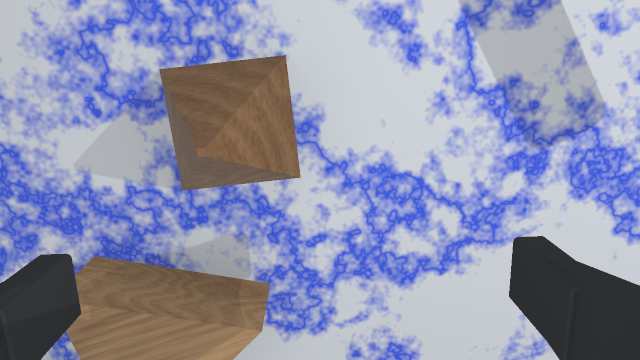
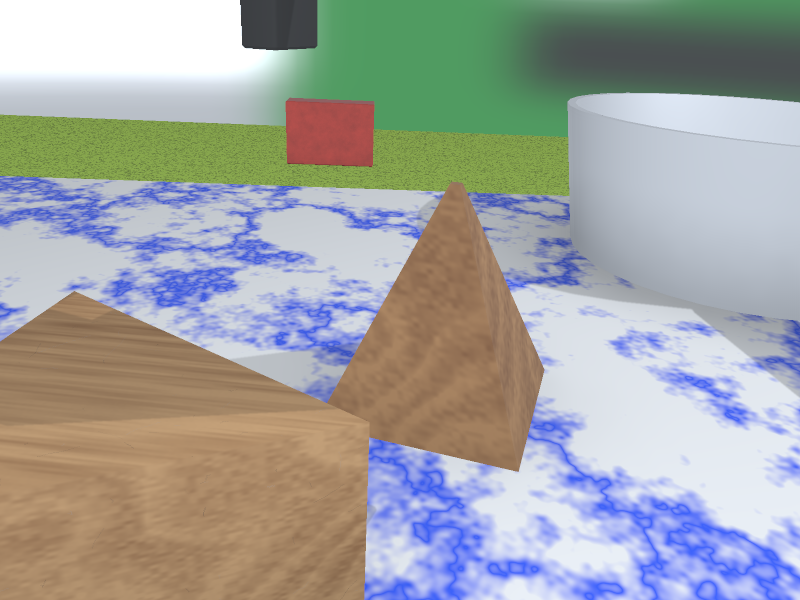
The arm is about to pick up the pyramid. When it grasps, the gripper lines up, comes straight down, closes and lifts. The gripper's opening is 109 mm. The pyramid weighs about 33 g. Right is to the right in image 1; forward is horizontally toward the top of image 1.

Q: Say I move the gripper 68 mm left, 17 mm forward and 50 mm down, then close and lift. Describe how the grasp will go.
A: It's held firmly, and lifts cleanly.
